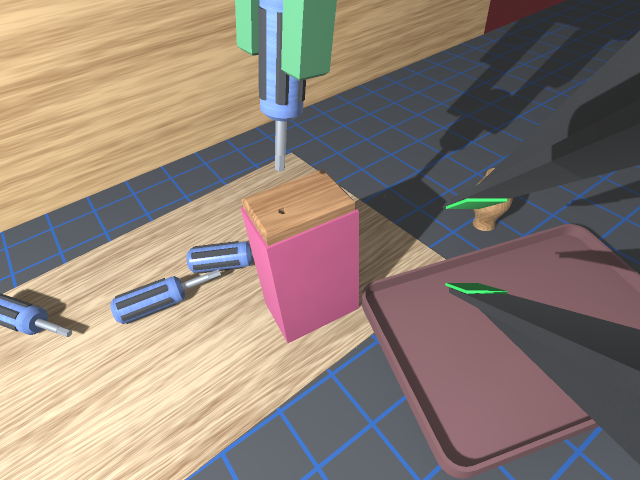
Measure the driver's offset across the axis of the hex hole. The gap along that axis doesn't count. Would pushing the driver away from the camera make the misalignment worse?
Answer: Yes

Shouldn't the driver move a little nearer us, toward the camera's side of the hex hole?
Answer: Yes

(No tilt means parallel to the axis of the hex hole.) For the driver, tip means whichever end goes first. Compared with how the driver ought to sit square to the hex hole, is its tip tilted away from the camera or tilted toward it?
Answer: Toward it

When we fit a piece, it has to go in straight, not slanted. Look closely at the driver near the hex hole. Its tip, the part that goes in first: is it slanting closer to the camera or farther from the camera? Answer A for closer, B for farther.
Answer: A

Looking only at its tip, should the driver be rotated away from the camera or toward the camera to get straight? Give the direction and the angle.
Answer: Away from the camera, 3°

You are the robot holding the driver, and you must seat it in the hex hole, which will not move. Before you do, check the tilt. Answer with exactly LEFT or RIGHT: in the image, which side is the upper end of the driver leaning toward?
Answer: RIGHT

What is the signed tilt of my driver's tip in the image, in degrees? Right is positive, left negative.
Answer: -9°

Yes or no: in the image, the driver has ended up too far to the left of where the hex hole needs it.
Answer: No

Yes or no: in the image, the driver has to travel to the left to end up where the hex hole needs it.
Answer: Yes
